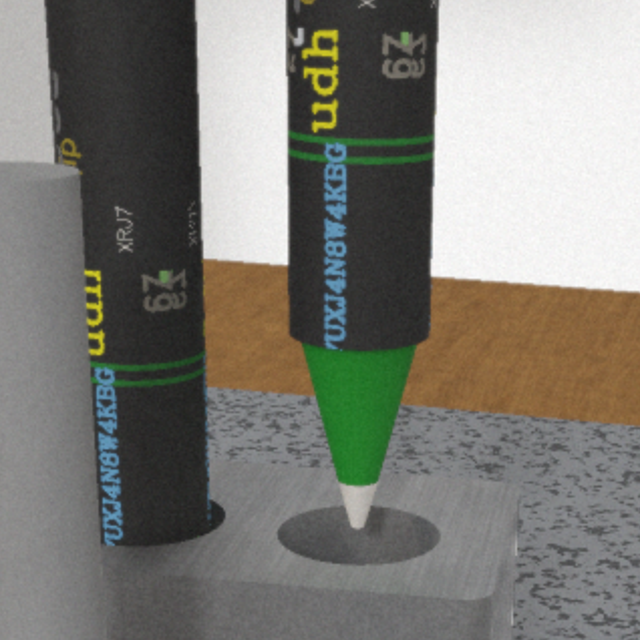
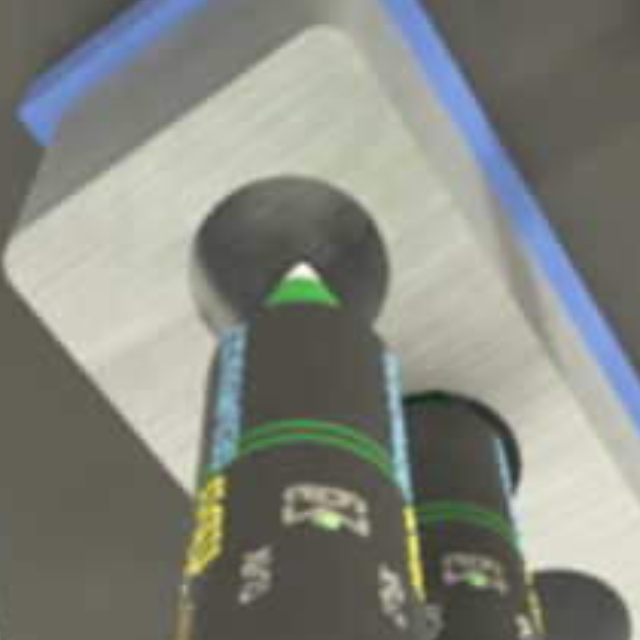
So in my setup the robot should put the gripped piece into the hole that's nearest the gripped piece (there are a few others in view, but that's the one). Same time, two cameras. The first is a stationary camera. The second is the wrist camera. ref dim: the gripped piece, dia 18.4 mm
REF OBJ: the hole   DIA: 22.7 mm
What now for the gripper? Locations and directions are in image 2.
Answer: It's lined up and straight, so guide it straight in.
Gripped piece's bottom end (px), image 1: (357, 525)
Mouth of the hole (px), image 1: (359, 533)
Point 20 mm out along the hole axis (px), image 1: (360, 395)
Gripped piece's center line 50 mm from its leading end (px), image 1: (361, 152)
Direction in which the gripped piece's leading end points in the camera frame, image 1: [-0.03, 0.92, 0.39]
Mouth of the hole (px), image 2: (288, 276)
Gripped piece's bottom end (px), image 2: (301, 273)
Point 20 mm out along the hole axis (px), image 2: (287, 357)
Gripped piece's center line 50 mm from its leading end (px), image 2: (302, 519)
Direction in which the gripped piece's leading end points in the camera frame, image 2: [0.00, -0.63, 0.78]
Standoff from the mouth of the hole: 1.9 mm
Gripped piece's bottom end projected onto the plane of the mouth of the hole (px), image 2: (301, 266)
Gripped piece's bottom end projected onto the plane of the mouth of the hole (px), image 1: (357, 538)
